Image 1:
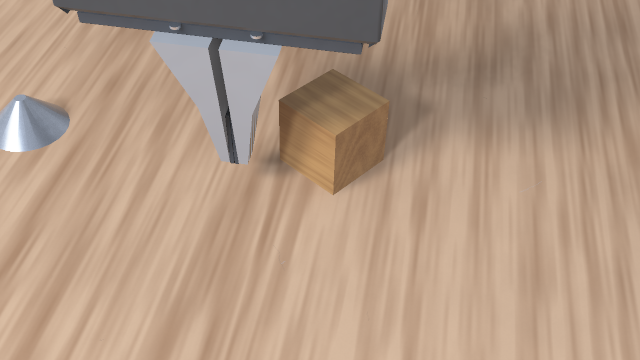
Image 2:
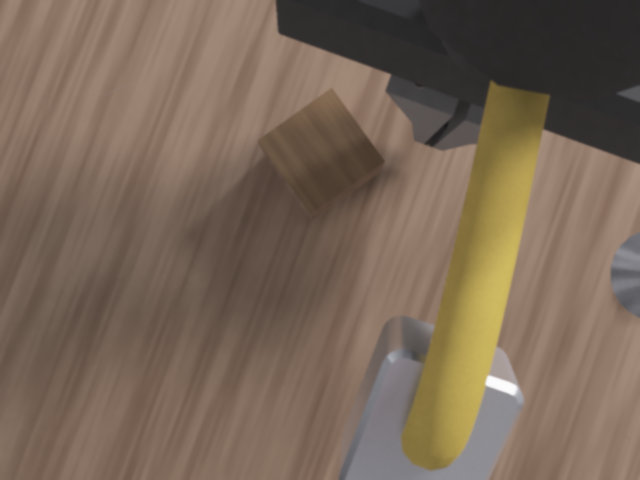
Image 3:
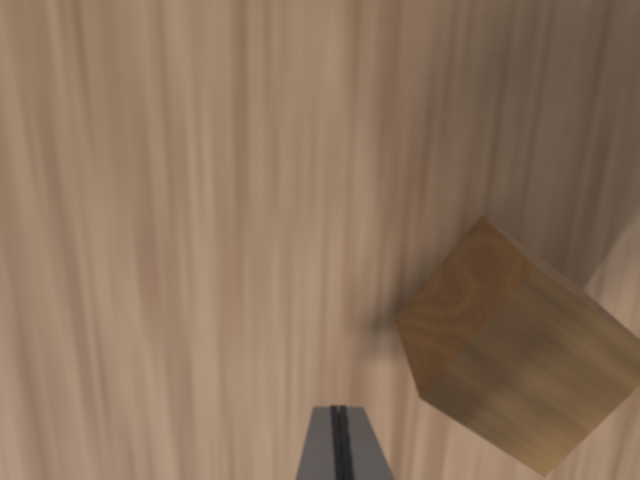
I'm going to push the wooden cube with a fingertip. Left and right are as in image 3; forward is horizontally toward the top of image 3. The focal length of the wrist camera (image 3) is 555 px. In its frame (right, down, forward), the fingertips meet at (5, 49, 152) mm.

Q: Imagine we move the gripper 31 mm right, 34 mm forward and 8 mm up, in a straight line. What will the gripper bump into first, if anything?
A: The wooden cube

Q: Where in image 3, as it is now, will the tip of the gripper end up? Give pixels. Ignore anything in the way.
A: (469, 320)

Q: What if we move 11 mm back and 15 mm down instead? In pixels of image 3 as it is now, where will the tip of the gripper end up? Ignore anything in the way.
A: (334, 417)
